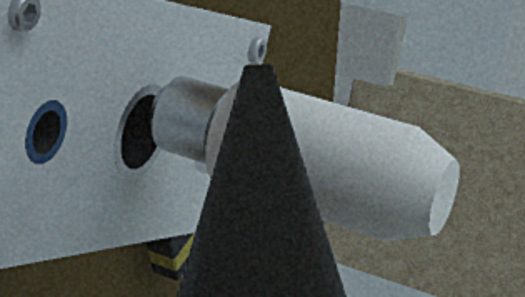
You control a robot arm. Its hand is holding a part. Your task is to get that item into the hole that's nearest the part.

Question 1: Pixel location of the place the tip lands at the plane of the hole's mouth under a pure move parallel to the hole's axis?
x=147, y=104
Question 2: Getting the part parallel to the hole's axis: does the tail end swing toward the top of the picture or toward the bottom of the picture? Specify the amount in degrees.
Up, 1 degree
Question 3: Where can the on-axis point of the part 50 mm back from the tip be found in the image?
x=440, y=196
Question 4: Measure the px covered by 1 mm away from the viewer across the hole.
2.8
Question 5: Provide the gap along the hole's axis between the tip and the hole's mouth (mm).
3.5 mm
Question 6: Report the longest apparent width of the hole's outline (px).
78 px
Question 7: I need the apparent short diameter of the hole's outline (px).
38 px
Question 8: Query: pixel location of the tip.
x=164, y=109
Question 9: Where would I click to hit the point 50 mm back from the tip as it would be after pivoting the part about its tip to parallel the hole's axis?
x=444, y=191
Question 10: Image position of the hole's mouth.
x=142, y=131
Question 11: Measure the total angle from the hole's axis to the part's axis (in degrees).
2 degrees
